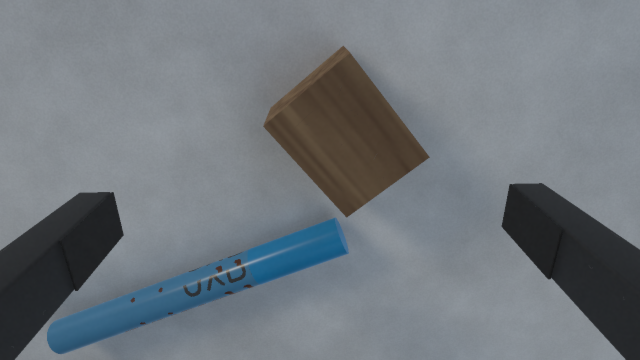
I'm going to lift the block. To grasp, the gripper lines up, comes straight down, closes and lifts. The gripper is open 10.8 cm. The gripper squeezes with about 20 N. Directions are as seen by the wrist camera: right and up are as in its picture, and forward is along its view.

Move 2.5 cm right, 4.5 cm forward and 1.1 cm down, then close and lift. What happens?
The fingers miss it, and close on air.
